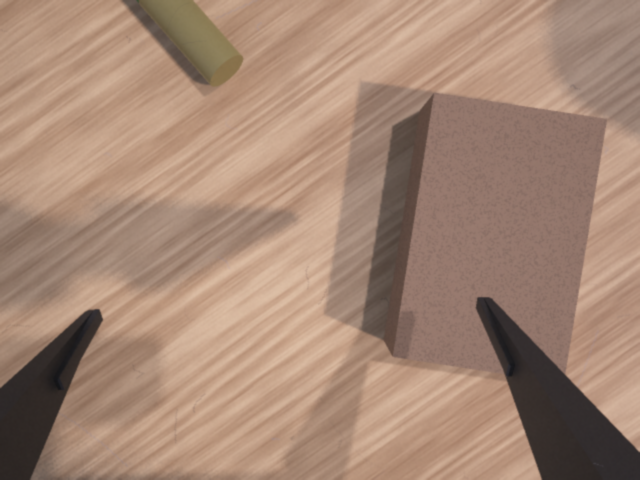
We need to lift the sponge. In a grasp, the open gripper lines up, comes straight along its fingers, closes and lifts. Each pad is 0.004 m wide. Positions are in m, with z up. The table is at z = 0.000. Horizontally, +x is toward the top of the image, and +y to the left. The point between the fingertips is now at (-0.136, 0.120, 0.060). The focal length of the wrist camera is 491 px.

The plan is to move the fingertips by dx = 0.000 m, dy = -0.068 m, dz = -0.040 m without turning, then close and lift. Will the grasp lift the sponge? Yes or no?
Yes

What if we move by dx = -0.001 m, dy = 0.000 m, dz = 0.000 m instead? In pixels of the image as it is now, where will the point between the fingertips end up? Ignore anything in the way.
(288, 310)

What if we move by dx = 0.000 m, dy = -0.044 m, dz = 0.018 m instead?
(467, 320)

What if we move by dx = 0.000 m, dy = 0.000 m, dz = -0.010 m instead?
(290, 302)

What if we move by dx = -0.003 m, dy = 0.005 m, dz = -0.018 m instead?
(276, 308)
